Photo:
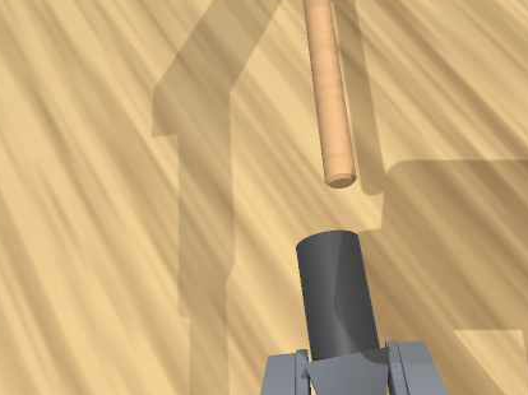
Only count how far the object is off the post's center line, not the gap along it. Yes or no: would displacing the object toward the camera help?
Yes

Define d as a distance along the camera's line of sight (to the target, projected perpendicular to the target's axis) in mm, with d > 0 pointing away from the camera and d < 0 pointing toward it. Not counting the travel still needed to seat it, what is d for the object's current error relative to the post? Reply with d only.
1.5

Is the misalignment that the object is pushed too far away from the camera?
Yes

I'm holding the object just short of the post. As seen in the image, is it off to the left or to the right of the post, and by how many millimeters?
To the left, 4.5 mm

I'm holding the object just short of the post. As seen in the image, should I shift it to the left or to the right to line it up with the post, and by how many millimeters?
To the right, 4.5 mm

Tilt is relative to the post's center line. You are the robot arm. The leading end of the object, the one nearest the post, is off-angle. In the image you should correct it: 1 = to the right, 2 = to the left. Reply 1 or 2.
1

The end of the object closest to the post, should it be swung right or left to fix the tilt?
It should be swung right.
